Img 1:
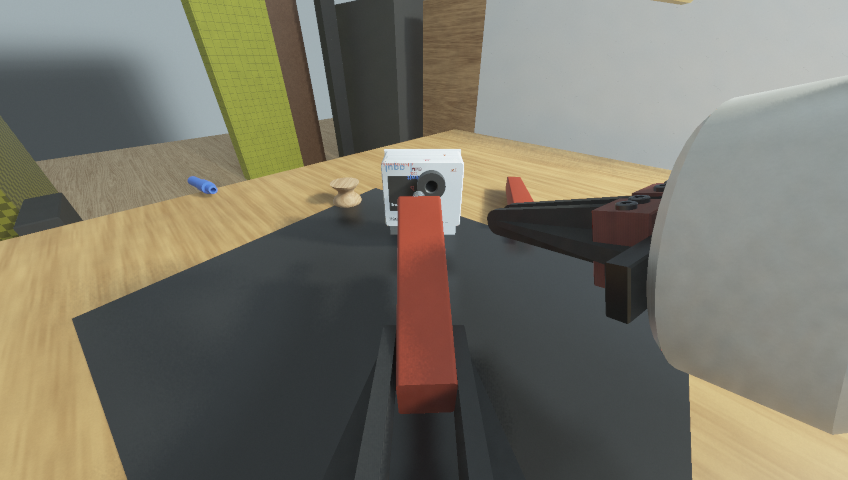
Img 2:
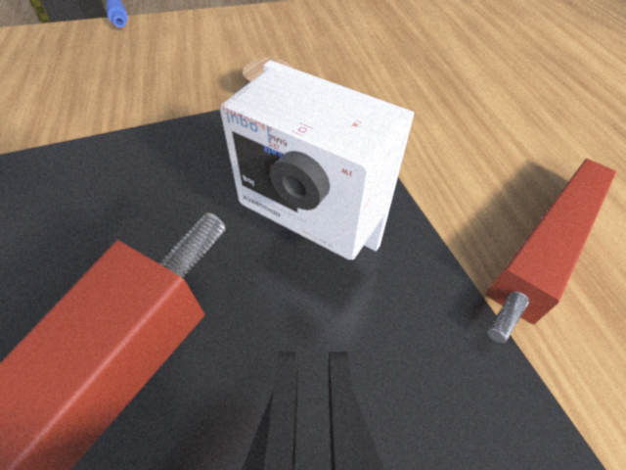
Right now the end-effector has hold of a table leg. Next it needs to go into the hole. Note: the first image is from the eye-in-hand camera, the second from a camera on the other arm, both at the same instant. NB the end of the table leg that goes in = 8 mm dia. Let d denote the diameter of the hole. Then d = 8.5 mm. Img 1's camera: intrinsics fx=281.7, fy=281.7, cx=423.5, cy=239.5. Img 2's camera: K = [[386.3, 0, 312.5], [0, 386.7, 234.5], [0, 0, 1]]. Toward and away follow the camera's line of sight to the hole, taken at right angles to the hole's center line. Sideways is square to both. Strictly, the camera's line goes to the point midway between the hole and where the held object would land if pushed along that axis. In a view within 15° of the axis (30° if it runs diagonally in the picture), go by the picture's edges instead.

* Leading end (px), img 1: [418, 196]
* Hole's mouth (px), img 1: [431, 187]
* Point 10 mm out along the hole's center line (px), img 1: [431, 192]
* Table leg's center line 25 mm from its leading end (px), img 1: [419, 216]
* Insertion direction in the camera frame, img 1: [0.00, -0.54, 0.84]
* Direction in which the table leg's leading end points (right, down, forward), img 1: [-0.03, -0.58, 0.81]
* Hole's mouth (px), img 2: [294, 187]
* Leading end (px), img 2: [215, 221]
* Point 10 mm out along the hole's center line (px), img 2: [277, 205]
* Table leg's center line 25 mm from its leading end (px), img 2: [157, 285]
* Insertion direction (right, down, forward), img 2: [0.53, -0.67, 0.51]
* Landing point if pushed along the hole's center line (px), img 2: [272, 165]
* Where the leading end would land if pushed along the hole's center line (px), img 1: [419, 179]
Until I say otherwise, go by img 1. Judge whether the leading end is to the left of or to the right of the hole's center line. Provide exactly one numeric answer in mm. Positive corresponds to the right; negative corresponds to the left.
-8.7
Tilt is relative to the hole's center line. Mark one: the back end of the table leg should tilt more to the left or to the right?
left
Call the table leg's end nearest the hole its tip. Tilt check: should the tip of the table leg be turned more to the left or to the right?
right
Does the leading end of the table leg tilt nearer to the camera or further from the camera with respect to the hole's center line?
Nearer
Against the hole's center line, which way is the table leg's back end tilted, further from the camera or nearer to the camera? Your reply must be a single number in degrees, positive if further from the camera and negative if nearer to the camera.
2.4
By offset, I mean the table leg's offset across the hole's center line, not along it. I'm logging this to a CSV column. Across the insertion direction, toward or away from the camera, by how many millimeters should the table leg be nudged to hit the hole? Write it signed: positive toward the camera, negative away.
-6.0
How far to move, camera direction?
6.0 mm away from the camera.
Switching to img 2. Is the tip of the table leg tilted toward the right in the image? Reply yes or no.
no
